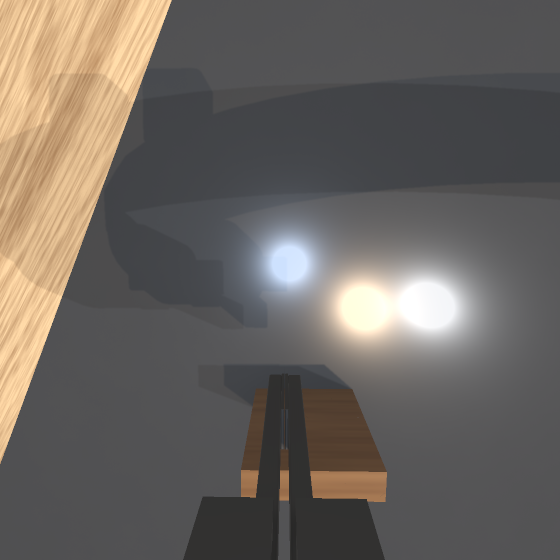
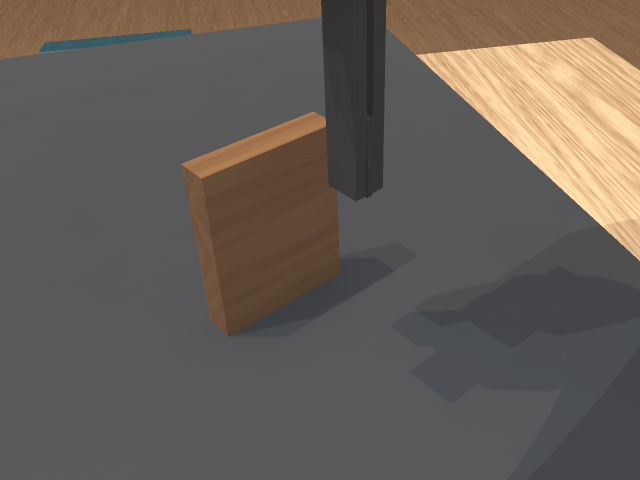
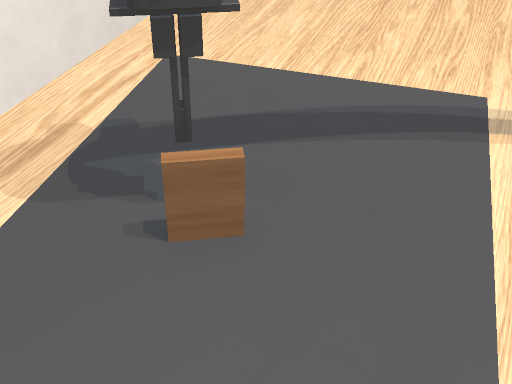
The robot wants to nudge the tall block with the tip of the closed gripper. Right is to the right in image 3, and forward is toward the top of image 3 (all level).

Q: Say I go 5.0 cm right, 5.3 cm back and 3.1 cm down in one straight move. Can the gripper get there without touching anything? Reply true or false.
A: false
